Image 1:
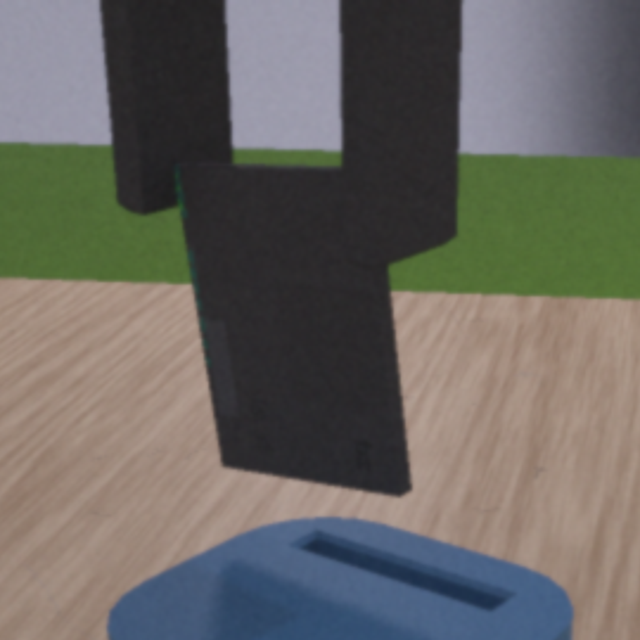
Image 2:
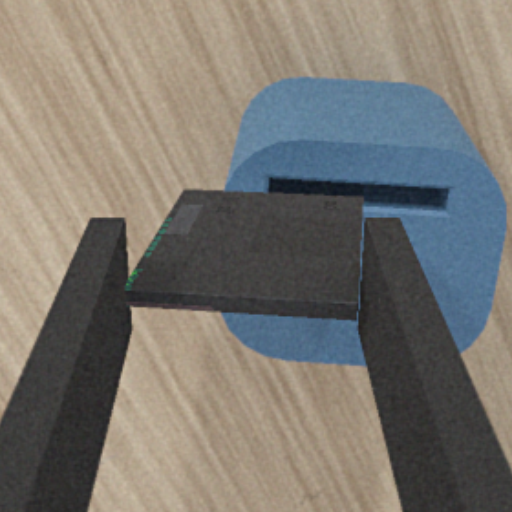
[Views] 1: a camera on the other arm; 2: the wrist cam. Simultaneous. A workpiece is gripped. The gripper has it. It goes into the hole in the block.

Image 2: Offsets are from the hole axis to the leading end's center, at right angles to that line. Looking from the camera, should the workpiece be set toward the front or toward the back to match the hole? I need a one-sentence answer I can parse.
It should be set toward the back.
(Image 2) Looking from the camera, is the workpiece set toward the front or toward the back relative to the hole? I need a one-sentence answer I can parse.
It is set toward the front.
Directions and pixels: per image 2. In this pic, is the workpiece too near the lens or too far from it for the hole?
Too near
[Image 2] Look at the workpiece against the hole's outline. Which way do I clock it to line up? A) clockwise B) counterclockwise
A
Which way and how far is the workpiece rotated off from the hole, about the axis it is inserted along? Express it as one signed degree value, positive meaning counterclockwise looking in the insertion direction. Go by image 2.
+3°
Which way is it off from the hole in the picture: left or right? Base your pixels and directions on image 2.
Left
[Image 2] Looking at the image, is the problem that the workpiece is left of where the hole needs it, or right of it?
It's left of it.
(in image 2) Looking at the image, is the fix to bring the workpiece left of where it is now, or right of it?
The fix is to bring it right.
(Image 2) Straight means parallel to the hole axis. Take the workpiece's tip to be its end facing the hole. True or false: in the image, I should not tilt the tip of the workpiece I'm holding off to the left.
False
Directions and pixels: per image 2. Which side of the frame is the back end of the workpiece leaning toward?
Left
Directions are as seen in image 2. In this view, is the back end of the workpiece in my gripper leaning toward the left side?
Yes
